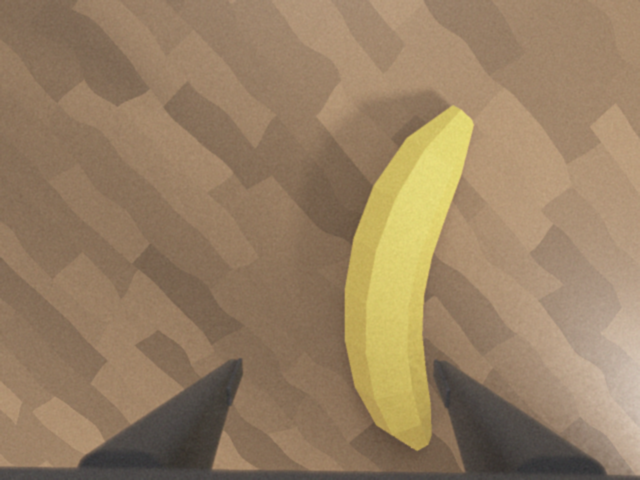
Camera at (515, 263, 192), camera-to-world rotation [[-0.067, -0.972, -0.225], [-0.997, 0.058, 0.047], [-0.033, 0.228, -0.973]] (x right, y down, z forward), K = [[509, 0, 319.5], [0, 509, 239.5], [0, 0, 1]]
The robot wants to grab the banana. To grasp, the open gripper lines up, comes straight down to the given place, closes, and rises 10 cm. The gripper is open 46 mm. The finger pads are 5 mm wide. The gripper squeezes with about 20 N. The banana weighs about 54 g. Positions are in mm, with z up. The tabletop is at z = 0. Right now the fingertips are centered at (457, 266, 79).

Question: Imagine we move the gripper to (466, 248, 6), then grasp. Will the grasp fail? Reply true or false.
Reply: false

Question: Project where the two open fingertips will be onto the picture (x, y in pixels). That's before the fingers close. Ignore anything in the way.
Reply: (323, 251) and (445, 251)
